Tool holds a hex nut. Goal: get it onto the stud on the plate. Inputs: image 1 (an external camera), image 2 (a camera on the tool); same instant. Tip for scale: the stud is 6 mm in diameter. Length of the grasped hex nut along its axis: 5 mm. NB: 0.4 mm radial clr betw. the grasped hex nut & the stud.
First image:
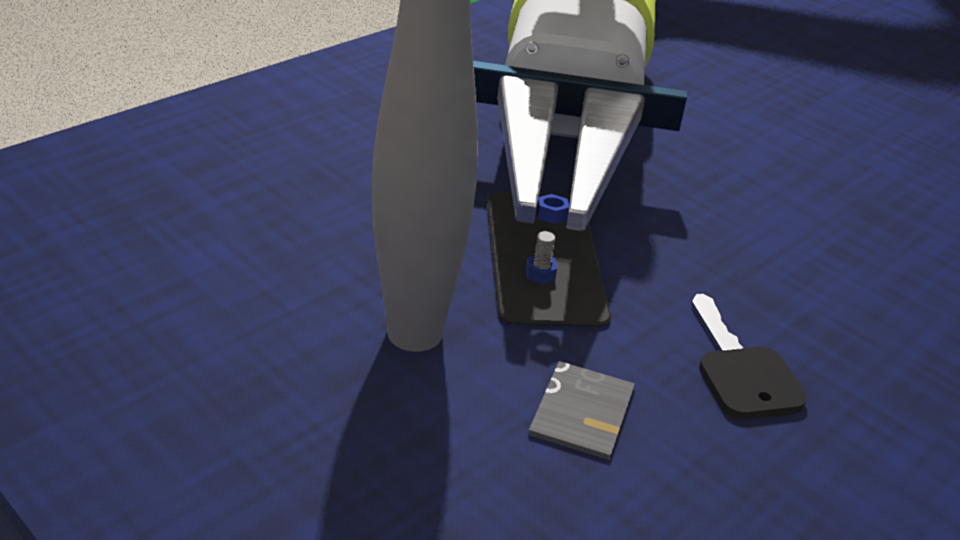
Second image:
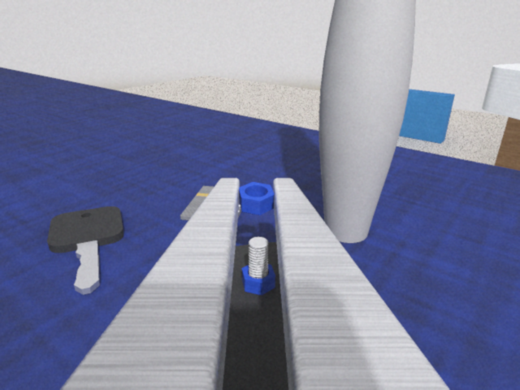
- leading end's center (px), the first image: (551, 216)
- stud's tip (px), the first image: (546, 236)
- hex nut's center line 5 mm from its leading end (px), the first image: (553, 202)
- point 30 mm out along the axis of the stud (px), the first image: (558, 158)
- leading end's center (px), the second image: (256, 205)
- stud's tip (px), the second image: (258, 241)
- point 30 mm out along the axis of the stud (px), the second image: (259, 146)
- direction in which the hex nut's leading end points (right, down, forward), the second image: [-0.01, 0.85, 0.52]
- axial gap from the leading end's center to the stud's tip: 10.5 mm
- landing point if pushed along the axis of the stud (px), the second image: (256, 235)
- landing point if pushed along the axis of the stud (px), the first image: (547, 242)
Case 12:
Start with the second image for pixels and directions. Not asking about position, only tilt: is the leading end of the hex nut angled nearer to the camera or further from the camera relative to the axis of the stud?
further
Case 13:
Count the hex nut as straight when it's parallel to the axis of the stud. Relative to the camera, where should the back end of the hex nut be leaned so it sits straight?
Away from the camera
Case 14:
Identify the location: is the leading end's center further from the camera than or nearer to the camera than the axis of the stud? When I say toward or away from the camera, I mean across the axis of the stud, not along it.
further
